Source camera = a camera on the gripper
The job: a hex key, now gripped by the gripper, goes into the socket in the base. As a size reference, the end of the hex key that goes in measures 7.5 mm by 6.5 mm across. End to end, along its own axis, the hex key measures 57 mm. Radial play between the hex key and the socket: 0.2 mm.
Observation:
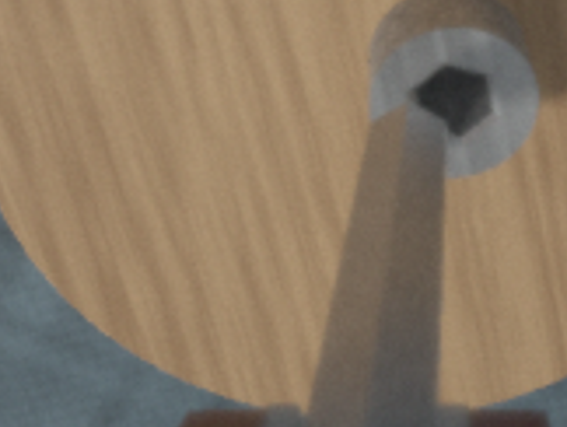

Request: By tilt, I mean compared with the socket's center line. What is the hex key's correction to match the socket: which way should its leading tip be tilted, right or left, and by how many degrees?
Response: Left, 4 degrees
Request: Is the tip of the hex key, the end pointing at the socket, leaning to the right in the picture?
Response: Yes
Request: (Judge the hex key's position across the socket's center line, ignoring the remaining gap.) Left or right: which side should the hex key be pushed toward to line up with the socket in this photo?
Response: right
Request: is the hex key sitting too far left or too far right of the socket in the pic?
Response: too far left
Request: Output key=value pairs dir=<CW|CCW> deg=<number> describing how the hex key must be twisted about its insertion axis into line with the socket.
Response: dir=CCW deg=10
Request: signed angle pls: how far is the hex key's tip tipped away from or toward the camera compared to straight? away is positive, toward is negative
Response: +9°
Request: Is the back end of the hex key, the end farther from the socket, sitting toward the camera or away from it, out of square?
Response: Toward the camera
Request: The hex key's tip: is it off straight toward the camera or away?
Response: Away, by 9°.
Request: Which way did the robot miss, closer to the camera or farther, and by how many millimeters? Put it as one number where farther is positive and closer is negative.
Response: -1 mm
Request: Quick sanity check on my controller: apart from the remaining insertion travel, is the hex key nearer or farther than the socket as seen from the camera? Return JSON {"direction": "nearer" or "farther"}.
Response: {"direction": "nearer"}
